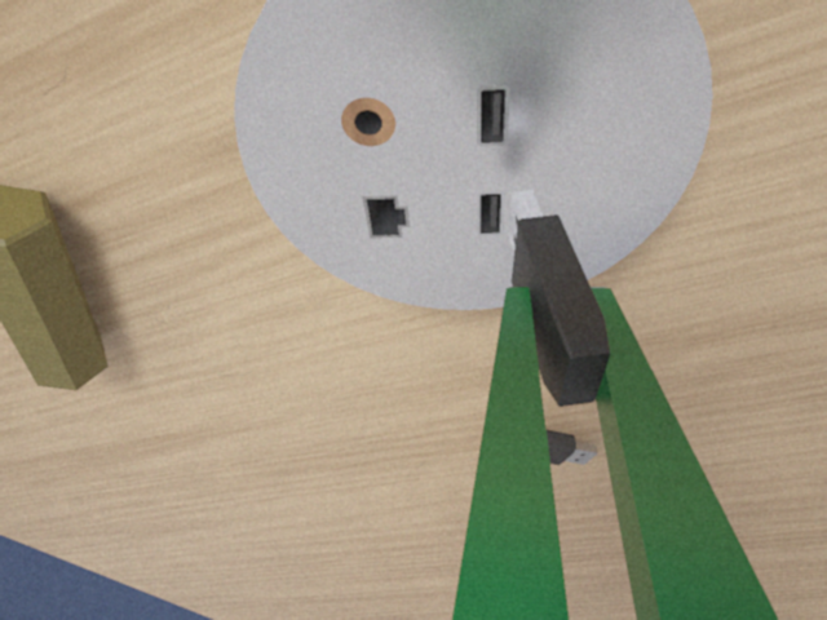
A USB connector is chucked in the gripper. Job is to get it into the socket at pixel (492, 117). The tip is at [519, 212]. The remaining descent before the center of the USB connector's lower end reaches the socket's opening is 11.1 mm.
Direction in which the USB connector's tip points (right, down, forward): [-0.12, -0.74, 0.66]
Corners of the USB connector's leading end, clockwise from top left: [511, 191], [532, 188], [527, 231], [507, 233]
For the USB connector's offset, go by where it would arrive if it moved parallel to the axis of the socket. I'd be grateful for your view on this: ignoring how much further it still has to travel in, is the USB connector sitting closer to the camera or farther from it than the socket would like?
farther
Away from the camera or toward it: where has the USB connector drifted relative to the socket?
Away from it
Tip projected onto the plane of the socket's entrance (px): [516, 181]
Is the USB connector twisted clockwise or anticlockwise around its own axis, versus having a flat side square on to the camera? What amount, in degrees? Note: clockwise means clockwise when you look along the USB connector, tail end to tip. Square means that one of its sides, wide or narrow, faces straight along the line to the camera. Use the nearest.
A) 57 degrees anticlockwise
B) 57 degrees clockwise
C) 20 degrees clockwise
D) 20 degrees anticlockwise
C
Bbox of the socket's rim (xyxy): [480, 88, 505, 143]
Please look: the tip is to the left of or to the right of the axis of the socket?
Right
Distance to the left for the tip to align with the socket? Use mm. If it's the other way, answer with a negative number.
3.8
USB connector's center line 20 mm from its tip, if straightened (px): [527, 278]
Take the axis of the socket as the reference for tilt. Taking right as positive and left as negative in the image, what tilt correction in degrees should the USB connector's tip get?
9°
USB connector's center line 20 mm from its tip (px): [543, 276]
